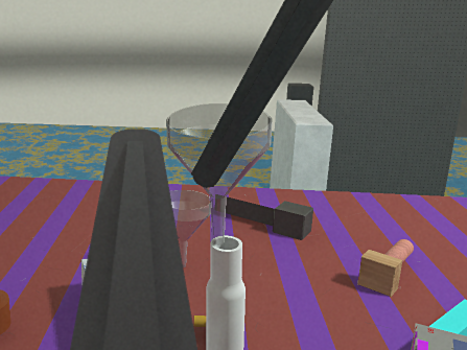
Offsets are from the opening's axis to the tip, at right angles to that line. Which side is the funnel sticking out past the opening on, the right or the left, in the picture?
left
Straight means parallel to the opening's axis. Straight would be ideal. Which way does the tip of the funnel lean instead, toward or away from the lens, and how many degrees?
Away from the lens, 3.9°
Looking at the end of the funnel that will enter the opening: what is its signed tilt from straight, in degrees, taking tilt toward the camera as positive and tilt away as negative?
-3.9°
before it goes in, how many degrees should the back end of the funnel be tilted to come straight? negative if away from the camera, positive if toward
-3.9°
